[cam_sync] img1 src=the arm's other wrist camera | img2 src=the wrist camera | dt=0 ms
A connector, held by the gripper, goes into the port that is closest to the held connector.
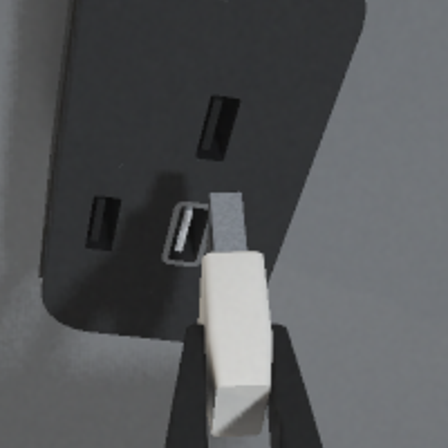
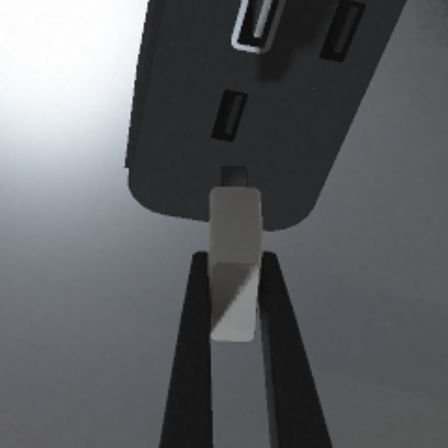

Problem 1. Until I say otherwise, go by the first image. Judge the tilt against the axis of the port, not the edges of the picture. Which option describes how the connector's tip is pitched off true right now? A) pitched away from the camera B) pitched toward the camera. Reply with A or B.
B

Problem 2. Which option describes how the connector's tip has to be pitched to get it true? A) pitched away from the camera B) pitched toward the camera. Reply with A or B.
A
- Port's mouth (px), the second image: [229, 116]
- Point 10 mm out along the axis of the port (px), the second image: [229, 149]

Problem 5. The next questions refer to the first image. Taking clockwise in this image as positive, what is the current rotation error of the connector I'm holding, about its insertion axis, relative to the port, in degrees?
-11°

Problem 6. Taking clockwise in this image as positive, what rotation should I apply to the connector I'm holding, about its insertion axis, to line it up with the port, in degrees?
+11°
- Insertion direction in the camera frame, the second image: [0.03, -0.75, 0.66]

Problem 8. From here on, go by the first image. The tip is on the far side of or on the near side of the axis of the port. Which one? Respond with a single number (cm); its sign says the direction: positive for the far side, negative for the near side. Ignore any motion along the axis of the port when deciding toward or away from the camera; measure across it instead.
-0.05

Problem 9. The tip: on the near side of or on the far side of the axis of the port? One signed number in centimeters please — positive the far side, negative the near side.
-0.05
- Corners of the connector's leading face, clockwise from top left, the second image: [221, 165], [247, 165], [243, 223], [219, 222]
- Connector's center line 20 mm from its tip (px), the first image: [233, 337]
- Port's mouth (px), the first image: [217, 129]
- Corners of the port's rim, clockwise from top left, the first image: [211, 94], [241, 99], [223, 162], [194, 158]
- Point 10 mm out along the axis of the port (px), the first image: [221, 168]
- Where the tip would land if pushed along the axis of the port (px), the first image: [214, 127]
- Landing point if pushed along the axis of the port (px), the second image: [231, 118]
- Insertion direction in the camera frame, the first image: [-0.03, -0.74, 0.67]
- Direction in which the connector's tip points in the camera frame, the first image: [-0.04, -0.87, 0.50]
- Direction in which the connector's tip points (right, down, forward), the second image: [0.04, -0.59, 0.81]
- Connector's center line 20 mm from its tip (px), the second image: [233, 259]
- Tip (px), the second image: [232, 194]
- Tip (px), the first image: [223, 217]
